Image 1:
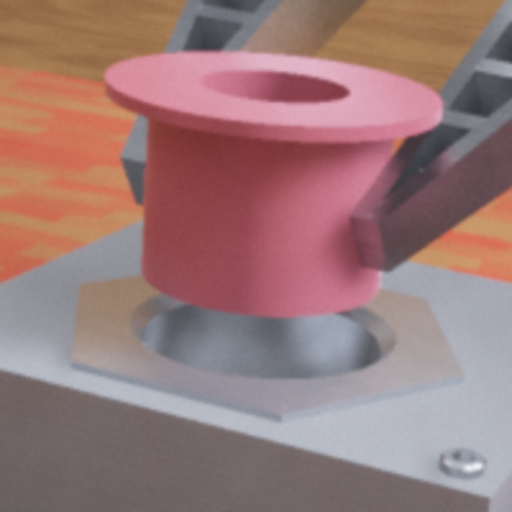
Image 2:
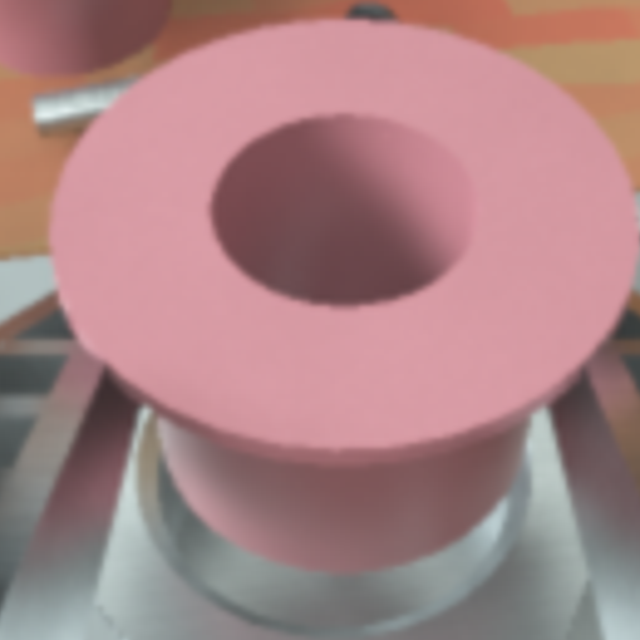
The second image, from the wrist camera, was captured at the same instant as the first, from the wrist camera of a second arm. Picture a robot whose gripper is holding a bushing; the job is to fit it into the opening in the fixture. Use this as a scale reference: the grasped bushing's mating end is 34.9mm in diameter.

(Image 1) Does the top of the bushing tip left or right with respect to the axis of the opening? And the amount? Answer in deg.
0 degrees

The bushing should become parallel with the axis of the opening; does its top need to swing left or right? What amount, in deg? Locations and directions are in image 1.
0 degrees

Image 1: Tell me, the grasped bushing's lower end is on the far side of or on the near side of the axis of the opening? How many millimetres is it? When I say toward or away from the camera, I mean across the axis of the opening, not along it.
0.5 mm to the far side

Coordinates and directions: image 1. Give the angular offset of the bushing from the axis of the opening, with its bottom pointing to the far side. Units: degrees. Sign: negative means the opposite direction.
0

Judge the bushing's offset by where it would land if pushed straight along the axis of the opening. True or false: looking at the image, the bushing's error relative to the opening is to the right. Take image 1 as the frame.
False
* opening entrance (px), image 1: (263, 327)
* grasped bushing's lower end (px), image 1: (261, 275)
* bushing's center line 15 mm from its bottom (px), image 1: (268, 175)
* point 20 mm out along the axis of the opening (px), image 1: (273, 197)
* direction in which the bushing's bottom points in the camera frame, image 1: [-0.09, 0.93, 0.35]
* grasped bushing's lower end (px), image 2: (344, 412)
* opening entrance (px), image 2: (333, 460)
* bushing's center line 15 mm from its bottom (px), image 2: (344, 309)
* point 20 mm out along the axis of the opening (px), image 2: (332, 331)
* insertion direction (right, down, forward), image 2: [0.00, 0.63, 0.78]
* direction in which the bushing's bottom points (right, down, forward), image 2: [0.00, 0.63, 0.78]
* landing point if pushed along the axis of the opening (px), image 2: (344, 459)
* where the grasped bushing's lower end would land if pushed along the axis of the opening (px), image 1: (257, 325)
